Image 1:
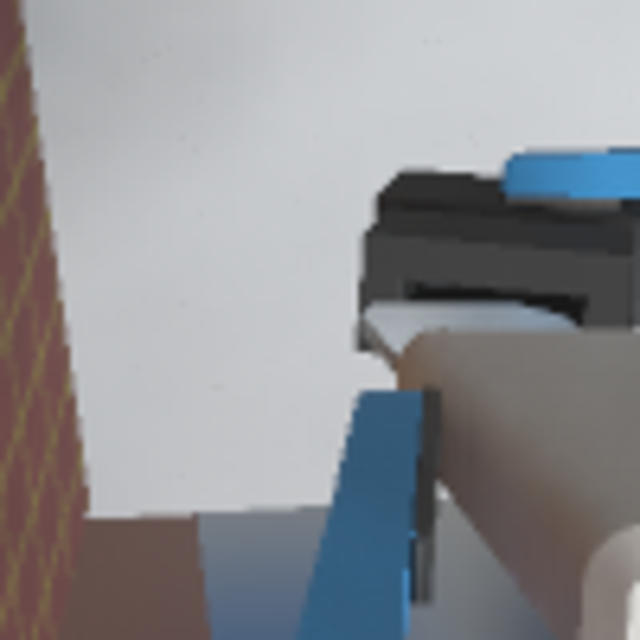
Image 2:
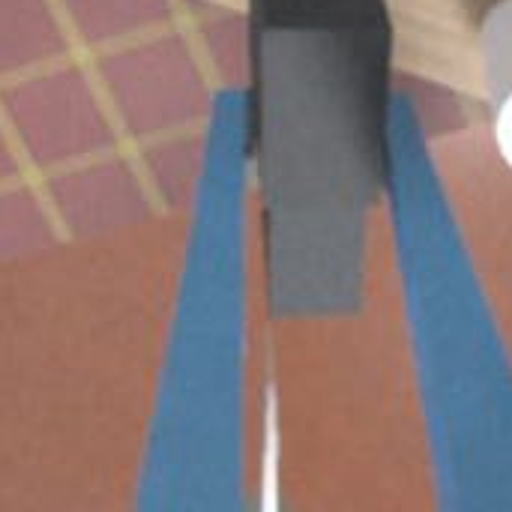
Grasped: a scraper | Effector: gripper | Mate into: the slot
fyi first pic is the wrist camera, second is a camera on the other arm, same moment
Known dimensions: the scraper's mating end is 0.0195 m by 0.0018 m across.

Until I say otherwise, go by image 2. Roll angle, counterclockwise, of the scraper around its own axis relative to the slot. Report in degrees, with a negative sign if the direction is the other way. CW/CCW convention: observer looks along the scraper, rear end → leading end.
2
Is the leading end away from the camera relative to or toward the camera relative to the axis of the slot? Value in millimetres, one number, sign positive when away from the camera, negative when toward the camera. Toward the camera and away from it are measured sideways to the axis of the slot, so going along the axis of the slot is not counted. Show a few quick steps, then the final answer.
Leading end at [269, 353], slot at [303, 231]
Gap along the axis ≈ 31.2 mm
Pushed straight in, it lands at [272, 218]
Its miss has a component of 11.8 px away from the camera
Scale that way ≈ 4.83 px/mm
Offset = 11.8 / 4.83 = 2.4 mm
So: 2.4
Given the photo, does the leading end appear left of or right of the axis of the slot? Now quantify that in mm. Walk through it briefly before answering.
Leading end at [269, 353], slot at [303, 231]
Gap along the axis ≈ 31.2 mm
Pushed straight in, it lands at [272, 218]
Its miss has a component of 32.0 px left
Scale that way ≈ 6.1 px/mm
Offset = 32.0 / 6.1 = 5.2 mm
So: Left, 5.2 mm
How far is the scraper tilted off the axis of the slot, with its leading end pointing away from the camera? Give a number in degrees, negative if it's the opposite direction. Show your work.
Leading end at [269, 353]
20 mm back along its center line: [267, 460]
If it were straight, that would be at [268, 430]
The difference has a component of 32.5 px toward the camera
At about 5.58 px/mm, that's 32.5 / 5.58 = 5.8 mm
Its rear end leans asin(5.8 / 20) = 17° that way, so its leading end points away from the camera
So: 17
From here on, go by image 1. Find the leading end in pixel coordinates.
[444, 308]
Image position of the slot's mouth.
[492, 304]
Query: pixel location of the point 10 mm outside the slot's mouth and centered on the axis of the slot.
[486, 321]
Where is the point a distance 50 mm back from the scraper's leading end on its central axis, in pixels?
[577, 427]
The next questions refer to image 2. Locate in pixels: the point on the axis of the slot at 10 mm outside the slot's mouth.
[302, 277]
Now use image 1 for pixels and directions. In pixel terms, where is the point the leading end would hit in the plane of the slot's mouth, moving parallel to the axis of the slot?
[470, 258]
